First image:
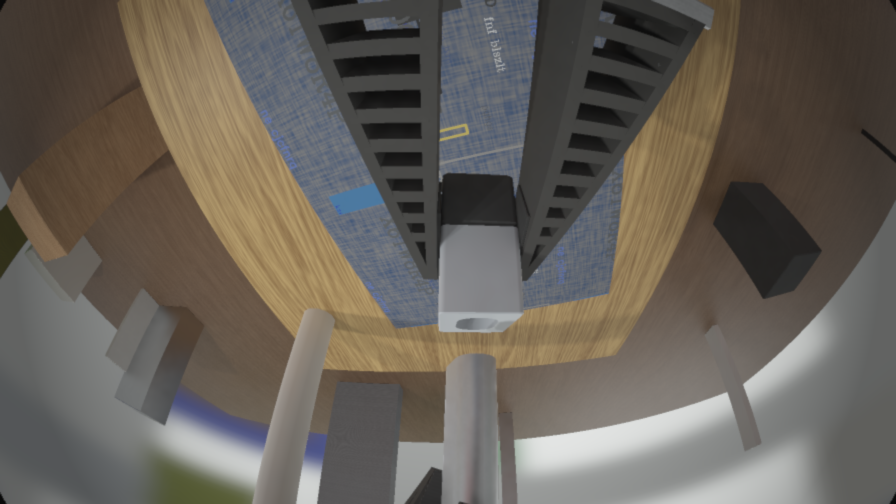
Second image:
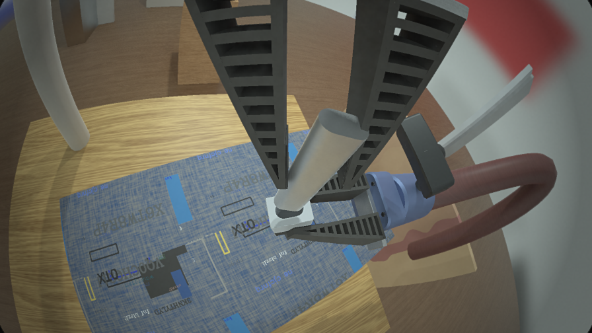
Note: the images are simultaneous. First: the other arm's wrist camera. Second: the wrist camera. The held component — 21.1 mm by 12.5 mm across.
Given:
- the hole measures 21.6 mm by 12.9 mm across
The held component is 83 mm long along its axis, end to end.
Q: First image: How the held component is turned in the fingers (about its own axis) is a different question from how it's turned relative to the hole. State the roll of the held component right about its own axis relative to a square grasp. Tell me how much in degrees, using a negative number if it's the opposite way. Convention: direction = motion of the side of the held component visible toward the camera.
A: 2
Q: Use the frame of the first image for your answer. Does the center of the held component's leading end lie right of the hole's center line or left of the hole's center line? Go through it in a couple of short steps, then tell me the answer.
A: Tip at (470, 364), hole at (476, 324)
Gap along the axis ≈ 13.1 mm
Pushed straight in, it lands at (470, 324)
Its miss has a component of 5.8 px left
Scale that way ≈ 3.09 px/mm
Offset = 5.8 / 3.09 = 1.9 mm
Answer: left
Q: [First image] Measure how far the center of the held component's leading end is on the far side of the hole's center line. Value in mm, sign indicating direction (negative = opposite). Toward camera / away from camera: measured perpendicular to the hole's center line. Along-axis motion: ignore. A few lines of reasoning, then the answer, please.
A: The first image: tip at (470, 364), hole at (476, 324)
The second image: tip at (288, 201), hole at (289, 209)
Let g be the gap along the axis, d the offset away from the first image's camera, and s the offset to the right in the first image
s ≈ -1.9 mm
In the first image it looks 12.9 mm out along the axis: 0.98 g + 0.18 d = 12.9
In the second image it looks -0.2 mm across the axis (right is positive): -0.97 d + 0.25 s = -0.2
Solving: g = 13.2 mm, d = -0.3 mm
Answer: -0.3
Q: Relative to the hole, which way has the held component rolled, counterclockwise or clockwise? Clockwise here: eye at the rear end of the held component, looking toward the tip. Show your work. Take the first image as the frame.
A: Across its tip, its midline runs from (451, 362) to (488, 366)
Matched to the hole, that would run from (450, 364) to (489, 365)
So it's rolled about 15° clockwise
Answer: clockwise
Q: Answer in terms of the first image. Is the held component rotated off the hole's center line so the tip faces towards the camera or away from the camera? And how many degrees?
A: away, 16°
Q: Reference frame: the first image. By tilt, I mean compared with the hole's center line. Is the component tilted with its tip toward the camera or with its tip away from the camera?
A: It's tilted 16° with its tip away from the camera.
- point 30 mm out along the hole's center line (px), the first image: (475, 417)
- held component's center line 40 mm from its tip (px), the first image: (468, 492)
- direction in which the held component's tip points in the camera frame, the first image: [0.03, -0.77, 0.63]
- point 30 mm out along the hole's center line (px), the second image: (288, 197)
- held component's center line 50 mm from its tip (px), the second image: (314, 167)
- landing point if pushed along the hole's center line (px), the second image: (288, 206)
